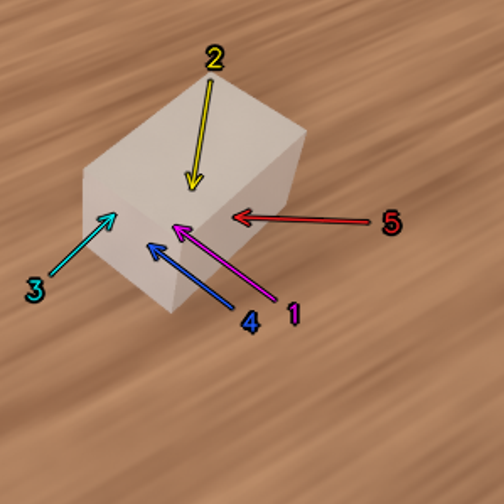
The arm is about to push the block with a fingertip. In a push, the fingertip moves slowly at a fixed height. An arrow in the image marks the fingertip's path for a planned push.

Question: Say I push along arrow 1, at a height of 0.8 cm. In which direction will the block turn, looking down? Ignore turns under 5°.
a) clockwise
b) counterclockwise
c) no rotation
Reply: a
